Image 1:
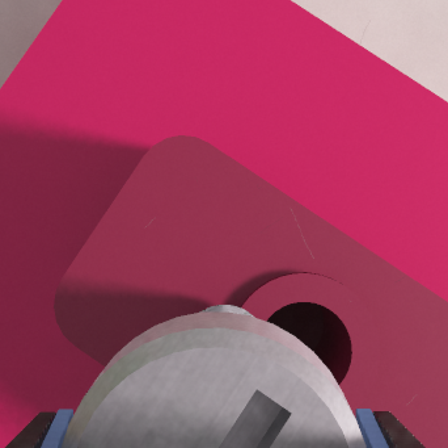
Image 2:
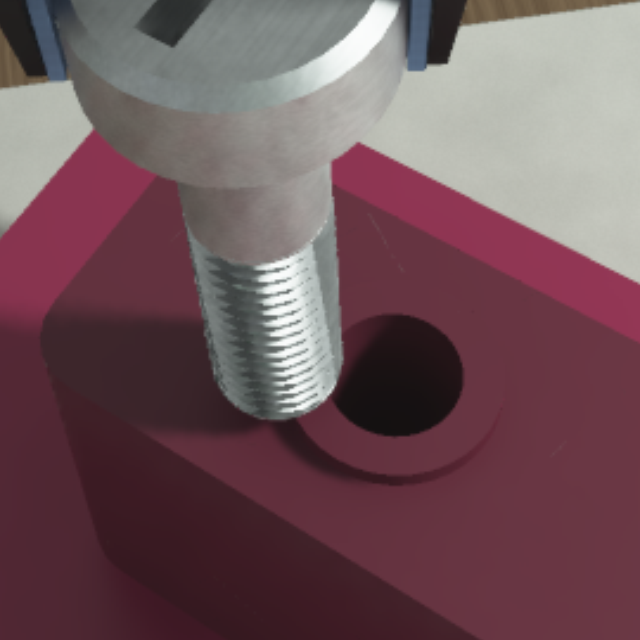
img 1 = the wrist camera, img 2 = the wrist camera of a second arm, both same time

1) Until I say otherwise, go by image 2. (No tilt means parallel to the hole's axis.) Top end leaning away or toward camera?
toward

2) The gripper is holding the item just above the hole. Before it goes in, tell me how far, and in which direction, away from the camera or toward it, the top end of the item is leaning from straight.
2 degrees, toward the camera

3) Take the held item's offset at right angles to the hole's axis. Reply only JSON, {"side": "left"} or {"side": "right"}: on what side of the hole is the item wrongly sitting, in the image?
{"side": "left"}

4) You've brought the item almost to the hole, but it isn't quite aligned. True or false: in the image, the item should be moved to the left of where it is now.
False

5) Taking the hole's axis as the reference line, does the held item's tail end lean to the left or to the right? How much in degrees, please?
left, 1 degree
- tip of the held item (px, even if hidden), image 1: (224, 349)
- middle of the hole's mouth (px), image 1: (304, 350)
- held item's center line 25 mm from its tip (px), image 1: (222, 371)
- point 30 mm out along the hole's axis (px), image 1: (318, 371)
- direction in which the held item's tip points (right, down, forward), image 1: [0.02, 0.10, 0.99]
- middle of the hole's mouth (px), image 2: (394, 373)
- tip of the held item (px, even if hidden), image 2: (277, 363)
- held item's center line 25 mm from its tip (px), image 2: (267, 286)
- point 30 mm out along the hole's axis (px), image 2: (398, 273)
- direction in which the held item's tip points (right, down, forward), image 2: [0.11, 0.54, 0.84]
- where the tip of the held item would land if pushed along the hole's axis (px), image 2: (278, 371)
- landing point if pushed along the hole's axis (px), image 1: (224, 347)
